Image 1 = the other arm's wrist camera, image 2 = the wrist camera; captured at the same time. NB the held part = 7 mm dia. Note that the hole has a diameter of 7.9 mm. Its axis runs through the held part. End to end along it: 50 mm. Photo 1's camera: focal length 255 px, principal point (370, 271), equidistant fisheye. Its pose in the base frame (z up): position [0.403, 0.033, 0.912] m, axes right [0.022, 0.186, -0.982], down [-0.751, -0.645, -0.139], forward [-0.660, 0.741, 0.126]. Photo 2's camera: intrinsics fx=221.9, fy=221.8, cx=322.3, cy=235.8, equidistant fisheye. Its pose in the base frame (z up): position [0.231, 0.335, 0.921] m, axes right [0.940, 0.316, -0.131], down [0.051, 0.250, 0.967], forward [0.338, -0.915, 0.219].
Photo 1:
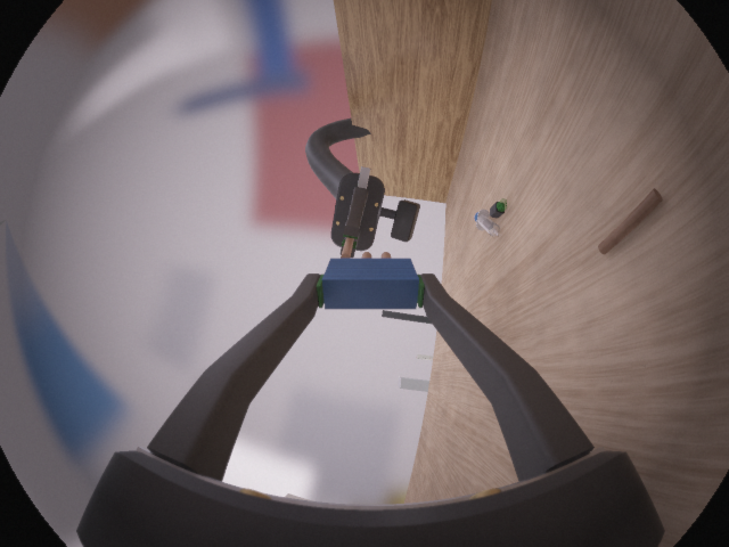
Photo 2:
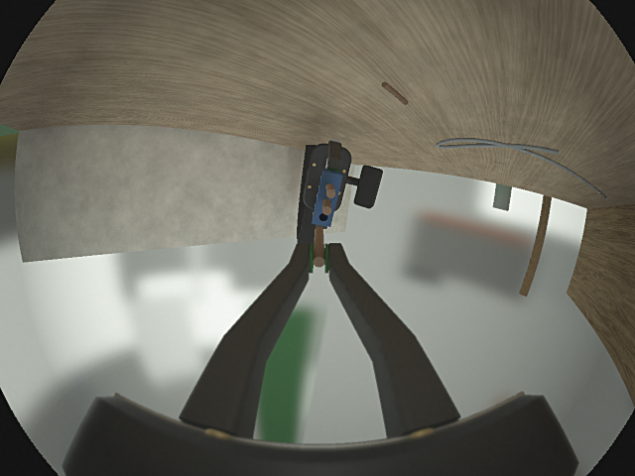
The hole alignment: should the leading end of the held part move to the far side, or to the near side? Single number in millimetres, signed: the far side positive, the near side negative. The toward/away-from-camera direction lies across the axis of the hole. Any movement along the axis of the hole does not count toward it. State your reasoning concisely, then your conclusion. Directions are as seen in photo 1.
Photo 1: leading end at (345, 257), hole at (344, 270)
Photo 2: leading end at (319, 230), hole at (323, 217)
Let g be the gap along the axis, d the offset away from photo 1's camera, and s the offset to the right in photo 1
s ≈ -1.4 mm
In photo 1 it looks 9.1 mm out along the axis: 0.41 g - 0.91 d - 0.01 s = 9.1
In photo 2 it looks -3.3 mm across the axis (right is positive): -1.0 d - 0.06 s = -3.3
Solving: g = 29.7 mm, d = 3.4 mm
Answer: -3.4
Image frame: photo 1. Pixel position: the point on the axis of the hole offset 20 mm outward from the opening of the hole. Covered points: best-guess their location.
(347, 258)
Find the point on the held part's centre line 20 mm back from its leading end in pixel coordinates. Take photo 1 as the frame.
(347, 248)
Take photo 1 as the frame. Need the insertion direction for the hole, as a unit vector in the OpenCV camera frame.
[0.00, 0.41, -0.91]
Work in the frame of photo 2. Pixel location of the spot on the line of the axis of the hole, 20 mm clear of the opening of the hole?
(323, 224)
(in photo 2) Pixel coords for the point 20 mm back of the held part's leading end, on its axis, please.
(319, 241)
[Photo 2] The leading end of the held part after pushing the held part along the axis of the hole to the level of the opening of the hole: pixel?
(319, 218)
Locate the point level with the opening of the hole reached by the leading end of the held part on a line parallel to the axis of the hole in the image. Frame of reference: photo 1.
(341, 274)
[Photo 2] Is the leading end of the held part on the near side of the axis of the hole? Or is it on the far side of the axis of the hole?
far side
